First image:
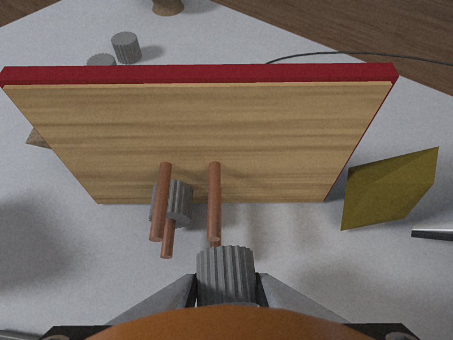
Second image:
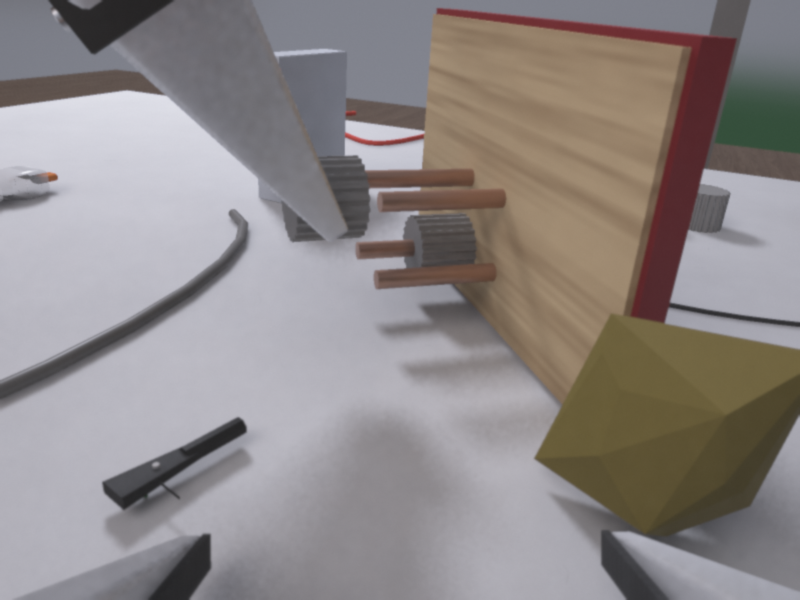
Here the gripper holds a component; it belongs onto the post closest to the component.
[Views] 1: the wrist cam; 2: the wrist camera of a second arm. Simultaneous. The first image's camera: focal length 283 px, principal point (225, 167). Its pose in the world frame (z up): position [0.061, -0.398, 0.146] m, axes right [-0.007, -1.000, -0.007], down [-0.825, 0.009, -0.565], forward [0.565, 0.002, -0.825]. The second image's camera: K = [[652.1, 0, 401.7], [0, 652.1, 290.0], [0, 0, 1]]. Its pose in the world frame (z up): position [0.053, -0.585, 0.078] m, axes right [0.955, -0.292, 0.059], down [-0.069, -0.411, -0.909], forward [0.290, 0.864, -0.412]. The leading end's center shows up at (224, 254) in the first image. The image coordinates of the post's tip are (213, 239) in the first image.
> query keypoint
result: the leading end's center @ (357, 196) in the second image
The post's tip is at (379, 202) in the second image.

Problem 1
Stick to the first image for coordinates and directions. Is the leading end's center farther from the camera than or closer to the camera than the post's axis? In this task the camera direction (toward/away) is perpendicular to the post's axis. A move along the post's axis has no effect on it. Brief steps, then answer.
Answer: The first image: leading end at (224, 254), post at (213, 239)
The second image: leading end at (357, 196), post at (379, 202)
Let g be the gap along the axis, d the offset away from the first image's camera, and s the offset to the right in the first image
s ≈ 5.1 mm
In the first image it looks 6.7 mm out along the axis: 0.94 g + 0.35 d - 0.01 s = 6.7
In the second image it looks -1.8 mm across the axis (down is positive): 0.95 d + 0.32 s = -1.8
Solving: g = 8.5 mm, d = -3.6 mm
=> Closer
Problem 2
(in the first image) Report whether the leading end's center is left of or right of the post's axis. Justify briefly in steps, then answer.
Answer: Leading end at (224, 254), post at (213, 239)
Gap along the axis ≈ 8.5 mm
Pushed straight on, it lands at (224, 236)
Its miss has a component of 11.1 px right
Scale that way ≈ 2.16 px/mm
Offset = 11.1 / 2.16 = 5.1 mm
=> Right
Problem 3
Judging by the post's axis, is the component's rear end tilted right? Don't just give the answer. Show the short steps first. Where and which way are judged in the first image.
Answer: Leading end at (224, 254)
10 mm back along its center line: (226, 278)
If it were straight, that would be at (224, 278)
The difference has a component of 1.5 px right
At about 2.37 px/mm, that's 1.5 / 2.37 = 0.6 mm
Its rear end leans asin(0.6 / 10) = 3° that way, so its leading end points left
=> Yes
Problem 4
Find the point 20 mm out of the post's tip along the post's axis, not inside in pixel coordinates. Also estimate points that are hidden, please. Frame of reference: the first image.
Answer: (212, 284)
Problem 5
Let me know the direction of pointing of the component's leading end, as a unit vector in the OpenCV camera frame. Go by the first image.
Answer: [-0.07, -0.82, 0.56]
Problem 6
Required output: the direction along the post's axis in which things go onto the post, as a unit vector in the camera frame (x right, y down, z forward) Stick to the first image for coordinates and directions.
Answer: [-0.01, -0.83, 0.56]
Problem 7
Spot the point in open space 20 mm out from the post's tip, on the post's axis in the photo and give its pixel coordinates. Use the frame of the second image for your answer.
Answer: (317, 203)
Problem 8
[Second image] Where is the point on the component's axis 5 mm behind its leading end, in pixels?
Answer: (341, 197)
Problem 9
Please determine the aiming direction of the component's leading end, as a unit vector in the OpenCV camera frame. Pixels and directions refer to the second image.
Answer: [0.93, -0.09, 0.34]
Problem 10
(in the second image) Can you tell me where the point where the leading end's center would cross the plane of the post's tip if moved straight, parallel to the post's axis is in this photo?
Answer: (384, 195)
